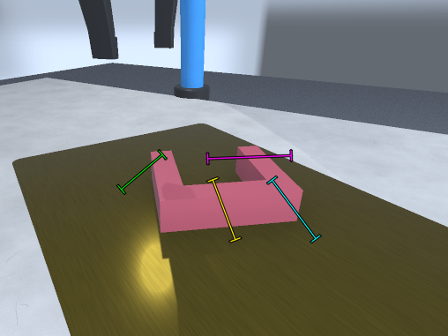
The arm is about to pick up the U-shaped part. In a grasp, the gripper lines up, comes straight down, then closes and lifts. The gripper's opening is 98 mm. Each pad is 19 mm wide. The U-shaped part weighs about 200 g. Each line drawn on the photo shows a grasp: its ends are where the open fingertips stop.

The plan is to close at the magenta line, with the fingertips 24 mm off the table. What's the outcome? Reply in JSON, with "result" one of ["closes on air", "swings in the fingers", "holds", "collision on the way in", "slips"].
{"result": "holds"}
